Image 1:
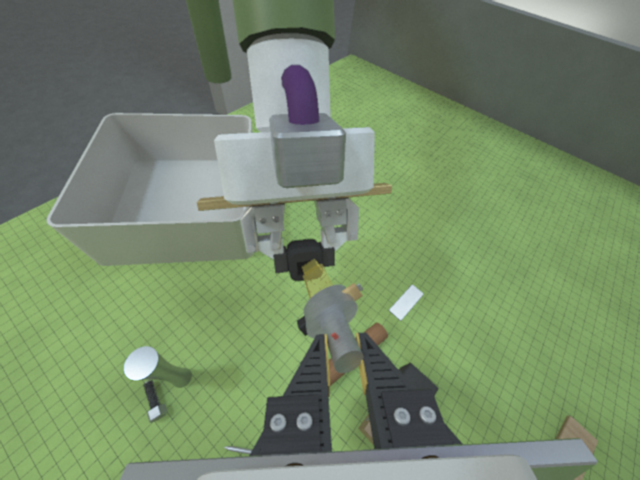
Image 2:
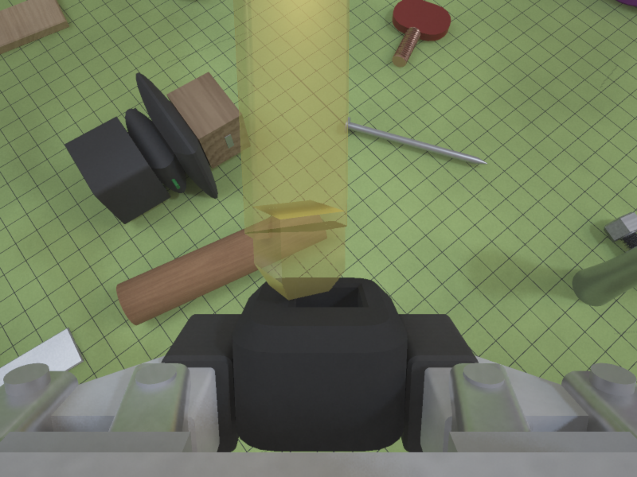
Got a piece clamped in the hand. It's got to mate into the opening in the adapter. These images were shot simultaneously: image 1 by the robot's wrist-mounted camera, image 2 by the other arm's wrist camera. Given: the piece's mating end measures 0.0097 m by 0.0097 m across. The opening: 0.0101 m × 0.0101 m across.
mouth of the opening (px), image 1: [304, 268]
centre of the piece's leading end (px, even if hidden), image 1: [311, 266]
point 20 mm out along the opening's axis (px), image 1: [309, 284]
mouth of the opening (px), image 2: [327, 294]
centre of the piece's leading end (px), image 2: [298, 288]
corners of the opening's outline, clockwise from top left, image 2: [296, 283], [358, 283], [364, 305], [292, 305]
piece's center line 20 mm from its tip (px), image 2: [296, 149]
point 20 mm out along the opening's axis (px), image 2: [328, 161]
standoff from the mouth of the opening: 2 mm
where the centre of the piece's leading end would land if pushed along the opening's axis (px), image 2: [298, 299]
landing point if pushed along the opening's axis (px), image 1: [311, 264]
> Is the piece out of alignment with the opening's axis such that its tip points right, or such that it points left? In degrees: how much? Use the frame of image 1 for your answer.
1° left
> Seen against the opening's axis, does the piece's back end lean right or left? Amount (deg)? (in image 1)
1° right
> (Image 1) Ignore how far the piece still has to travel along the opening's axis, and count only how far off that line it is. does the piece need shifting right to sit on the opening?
no
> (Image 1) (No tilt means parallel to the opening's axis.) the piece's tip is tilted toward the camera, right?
no
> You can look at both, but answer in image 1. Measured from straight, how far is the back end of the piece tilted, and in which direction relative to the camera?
3°, toward the camera
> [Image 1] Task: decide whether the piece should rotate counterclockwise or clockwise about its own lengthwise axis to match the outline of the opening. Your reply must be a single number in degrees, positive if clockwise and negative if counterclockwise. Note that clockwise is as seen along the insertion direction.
30
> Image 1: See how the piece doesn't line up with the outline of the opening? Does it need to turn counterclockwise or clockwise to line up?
clockwise
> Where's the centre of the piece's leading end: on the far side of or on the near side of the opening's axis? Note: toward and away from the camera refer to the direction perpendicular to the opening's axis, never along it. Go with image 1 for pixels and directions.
near side
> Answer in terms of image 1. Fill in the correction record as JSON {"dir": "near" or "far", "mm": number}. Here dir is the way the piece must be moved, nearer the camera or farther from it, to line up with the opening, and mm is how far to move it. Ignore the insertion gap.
{"dir": "far", "mm": 1}
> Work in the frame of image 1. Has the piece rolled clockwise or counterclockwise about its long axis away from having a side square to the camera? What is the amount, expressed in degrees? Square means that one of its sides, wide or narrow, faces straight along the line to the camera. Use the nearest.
14° counterclockwise
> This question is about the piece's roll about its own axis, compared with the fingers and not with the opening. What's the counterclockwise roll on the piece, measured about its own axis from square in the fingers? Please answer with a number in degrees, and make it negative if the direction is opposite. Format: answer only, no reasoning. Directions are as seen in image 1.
31
